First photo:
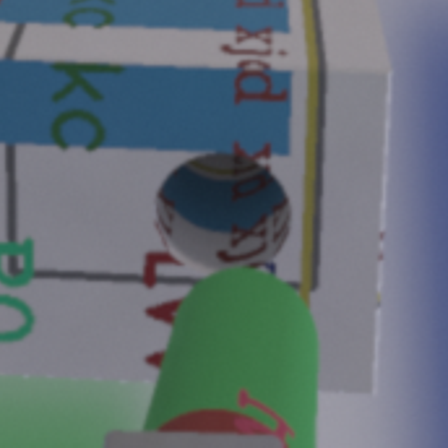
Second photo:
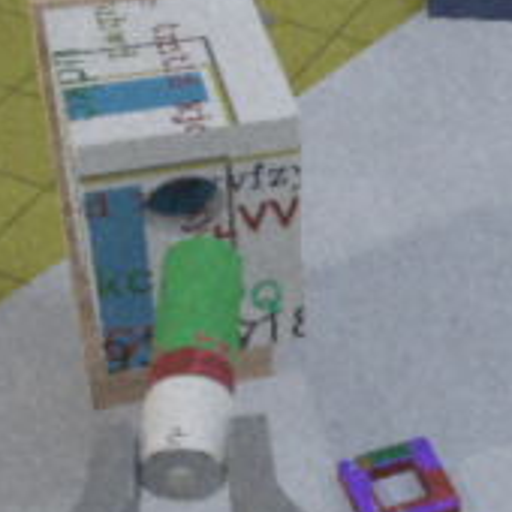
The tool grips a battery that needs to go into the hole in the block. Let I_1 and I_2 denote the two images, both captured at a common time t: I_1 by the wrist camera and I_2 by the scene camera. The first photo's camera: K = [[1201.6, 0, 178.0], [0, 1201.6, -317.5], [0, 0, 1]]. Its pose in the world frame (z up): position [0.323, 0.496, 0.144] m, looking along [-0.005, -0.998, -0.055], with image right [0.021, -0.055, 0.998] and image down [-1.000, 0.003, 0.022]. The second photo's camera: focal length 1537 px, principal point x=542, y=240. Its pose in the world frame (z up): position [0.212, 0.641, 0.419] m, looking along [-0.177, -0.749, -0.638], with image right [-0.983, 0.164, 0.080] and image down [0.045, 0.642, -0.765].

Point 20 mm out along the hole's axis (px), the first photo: x=219, y=298
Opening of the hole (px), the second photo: x=185, y=208
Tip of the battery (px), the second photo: x=203, y=263
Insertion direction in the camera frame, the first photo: [0.06, -0.19, 0.98]

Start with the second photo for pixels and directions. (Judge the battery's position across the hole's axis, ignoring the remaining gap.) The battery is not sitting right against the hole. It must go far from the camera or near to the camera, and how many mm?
Far from the camera, by 3.9 mm.

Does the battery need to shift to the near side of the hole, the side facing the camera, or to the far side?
far
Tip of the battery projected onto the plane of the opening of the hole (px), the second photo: x=183, y=197
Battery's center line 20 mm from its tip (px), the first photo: x=233, y=416

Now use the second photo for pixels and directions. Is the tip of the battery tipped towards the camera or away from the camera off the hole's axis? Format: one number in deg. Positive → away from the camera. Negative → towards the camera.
-2
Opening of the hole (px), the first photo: x=222, y=215
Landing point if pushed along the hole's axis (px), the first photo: x=245, y=214
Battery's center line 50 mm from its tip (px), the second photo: x=188, y=409
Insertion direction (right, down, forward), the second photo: [-0.35, -0.62, 0.70]
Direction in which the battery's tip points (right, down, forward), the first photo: [0.13, 0.07, 0.99]

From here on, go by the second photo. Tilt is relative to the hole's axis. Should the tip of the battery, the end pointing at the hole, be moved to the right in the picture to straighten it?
No

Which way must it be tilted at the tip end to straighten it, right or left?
left
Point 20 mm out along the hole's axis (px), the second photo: x=198, y=253
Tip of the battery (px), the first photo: x=245, y=341
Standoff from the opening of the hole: 0.0290 m
